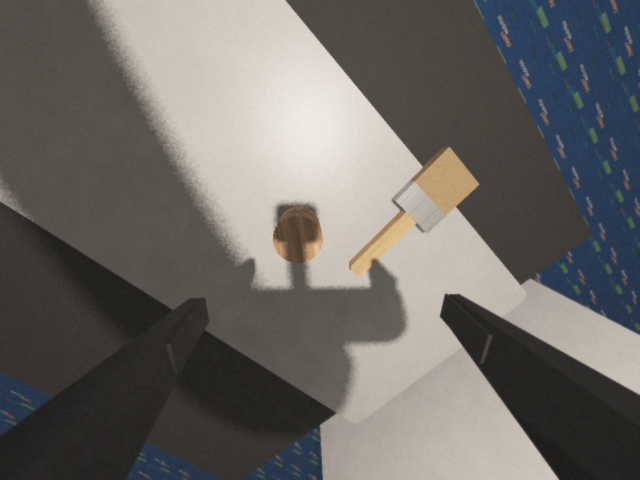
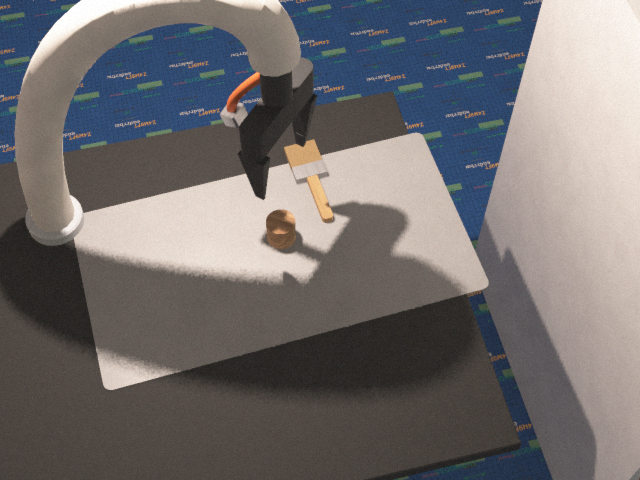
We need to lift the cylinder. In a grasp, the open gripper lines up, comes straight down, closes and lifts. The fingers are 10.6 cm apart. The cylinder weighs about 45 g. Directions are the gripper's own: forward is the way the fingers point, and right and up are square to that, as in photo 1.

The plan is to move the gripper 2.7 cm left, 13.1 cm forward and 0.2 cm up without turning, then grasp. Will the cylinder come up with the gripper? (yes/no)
yes

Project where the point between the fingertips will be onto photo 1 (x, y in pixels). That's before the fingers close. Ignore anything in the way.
[288, 226]

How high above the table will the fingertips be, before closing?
2.5 cm

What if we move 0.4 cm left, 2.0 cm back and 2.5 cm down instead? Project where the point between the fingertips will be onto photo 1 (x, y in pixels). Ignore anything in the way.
[320, 389]

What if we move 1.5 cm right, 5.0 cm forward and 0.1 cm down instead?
[343, 262]

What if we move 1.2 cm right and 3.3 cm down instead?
[349, 363]

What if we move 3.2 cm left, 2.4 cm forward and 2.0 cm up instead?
[263, 247]

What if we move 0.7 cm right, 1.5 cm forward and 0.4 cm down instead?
[339, 295]

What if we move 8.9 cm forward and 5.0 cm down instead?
[317, 294]

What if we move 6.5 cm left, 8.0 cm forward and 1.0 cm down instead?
[235, 258]

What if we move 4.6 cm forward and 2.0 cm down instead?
[321, 291]
